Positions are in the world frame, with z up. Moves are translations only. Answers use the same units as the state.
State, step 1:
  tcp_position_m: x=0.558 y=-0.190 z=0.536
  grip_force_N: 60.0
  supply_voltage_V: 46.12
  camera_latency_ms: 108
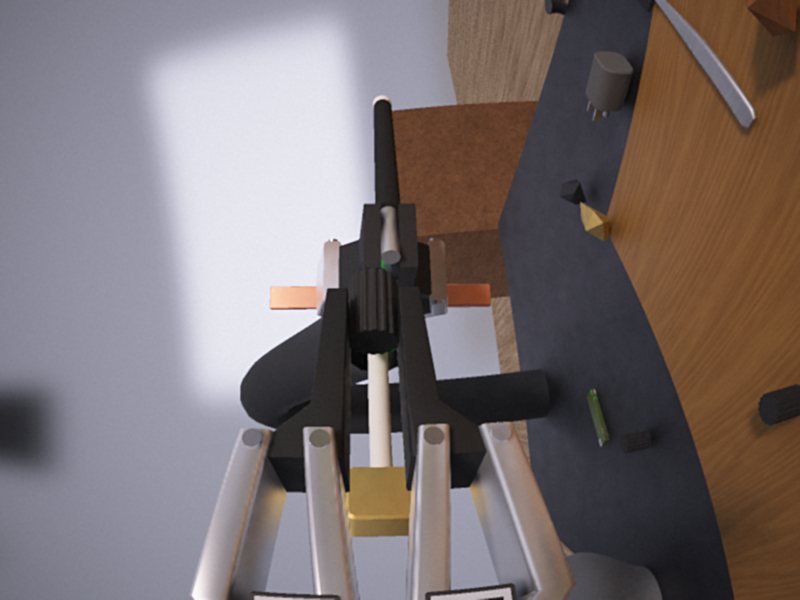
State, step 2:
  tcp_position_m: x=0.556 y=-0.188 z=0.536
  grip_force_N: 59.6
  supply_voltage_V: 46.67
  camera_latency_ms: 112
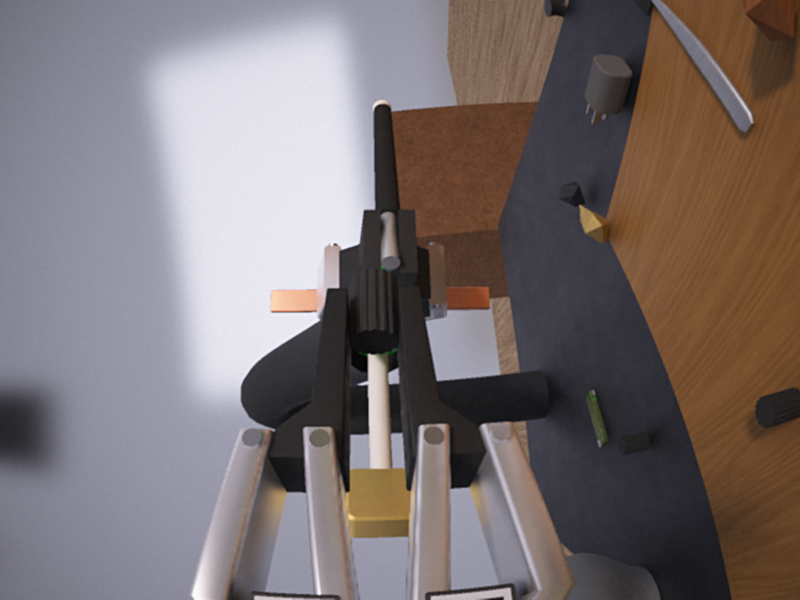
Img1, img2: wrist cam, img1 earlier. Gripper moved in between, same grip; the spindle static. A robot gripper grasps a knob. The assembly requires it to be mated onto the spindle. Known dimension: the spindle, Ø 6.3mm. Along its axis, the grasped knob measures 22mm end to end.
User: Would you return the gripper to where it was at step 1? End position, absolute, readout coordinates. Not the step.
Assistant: x=0.558 y=-0.190 z=0.536

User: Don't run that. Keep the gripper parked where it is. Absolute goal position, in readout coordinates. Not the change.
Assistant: x=0.556 y=-0.188 z=0.536

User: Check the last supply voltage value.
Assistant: 46.67 V
